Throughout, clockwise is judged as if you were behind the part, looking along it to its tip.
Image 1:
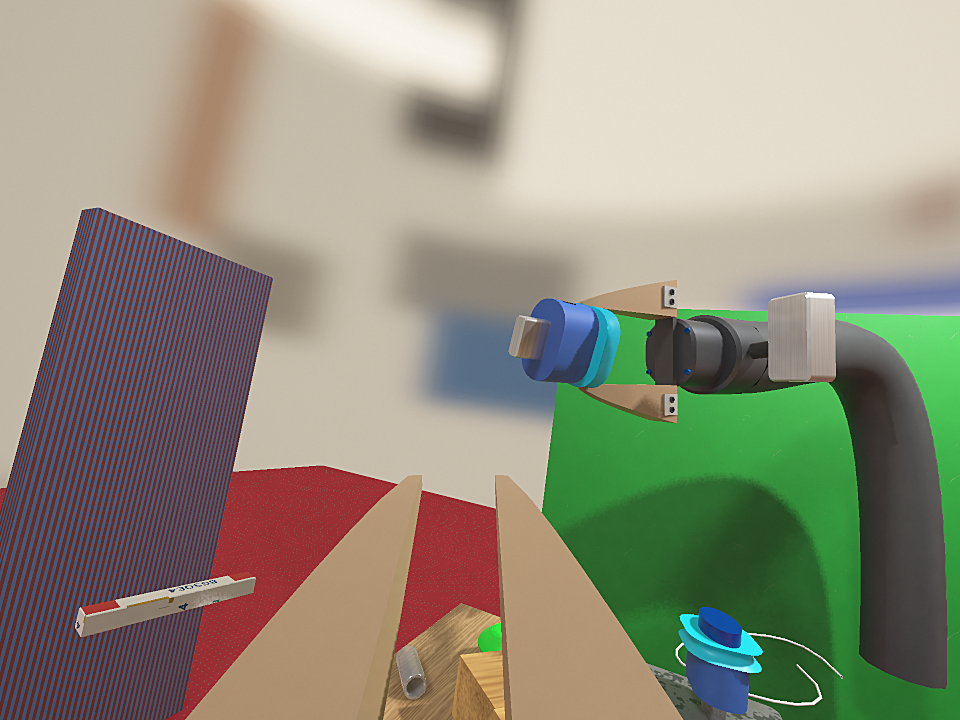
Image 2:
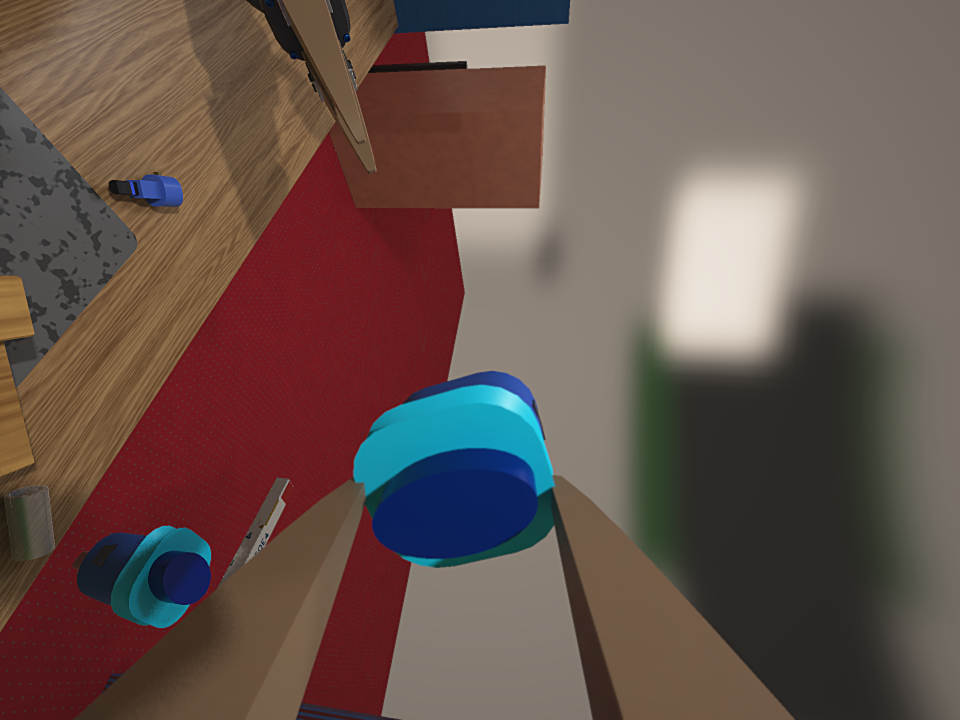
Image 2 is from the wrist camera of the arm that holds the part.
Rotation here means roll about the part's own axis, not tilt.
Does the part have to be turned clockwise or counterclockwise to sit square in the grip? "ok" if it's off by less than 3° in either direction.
clockwise
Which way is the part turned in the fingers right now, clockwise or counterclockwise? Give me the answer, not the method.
counterclockwise
